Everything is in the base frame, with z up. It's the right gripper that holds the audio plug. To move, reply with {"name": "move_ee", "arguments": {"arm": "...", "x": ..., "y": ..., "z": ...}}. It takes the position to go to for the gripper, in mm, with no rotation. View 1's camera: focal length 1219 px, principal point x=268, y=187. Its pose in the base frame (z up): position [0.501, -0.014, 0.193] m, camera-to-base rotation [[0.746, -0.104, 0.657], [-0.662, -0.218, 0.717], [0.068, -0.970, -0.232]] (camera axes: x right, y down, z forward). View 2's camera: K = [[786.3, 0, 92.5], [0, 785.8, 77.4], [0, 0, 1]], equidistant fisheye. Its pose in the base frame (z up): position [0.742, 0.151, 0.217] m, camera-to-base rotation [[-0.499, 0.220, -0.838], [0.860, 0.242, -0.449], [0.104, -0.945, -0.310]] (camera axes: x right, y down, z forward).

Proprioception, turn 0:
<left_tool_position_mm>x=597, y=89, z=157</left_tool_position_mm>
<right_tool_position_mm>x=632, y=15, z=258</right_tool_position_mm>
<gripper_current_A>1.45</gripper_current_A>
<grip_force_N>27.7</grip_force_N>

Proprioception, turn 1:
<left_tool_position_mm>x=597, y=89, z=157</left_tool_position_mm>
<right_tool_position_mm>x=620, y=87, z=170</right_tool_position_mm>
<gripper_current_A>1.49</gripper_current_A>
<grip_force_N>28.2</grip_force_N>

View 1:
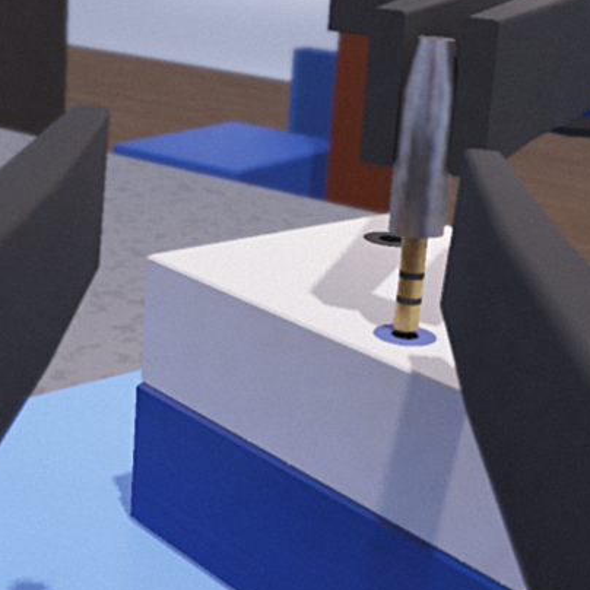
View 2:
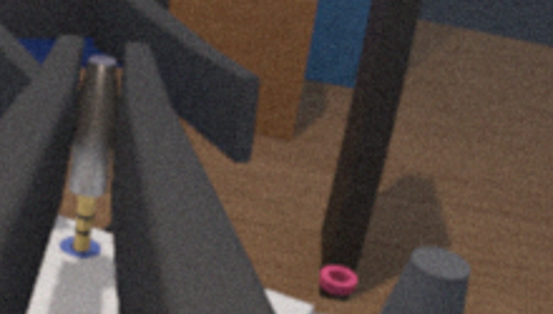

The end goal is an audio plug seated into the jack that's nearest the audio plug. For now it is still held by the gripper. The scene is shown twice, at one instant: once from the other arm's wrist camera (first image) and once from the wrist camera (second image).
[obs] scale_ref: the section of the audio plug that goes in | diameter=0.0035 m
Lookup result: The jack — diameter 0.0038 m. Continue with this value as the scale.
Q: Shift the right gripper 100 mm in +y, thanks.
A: {"name": "move_ee", "arguments": {"arm": "right", "x": 620, "y": 187, "z": 170}}

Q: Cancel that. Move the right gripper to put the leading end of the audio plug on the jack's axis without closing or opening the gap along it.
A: {"name": "move_ee", "arguments": {"arm": "right", "x": 619, "y": 86, "z": 170}}
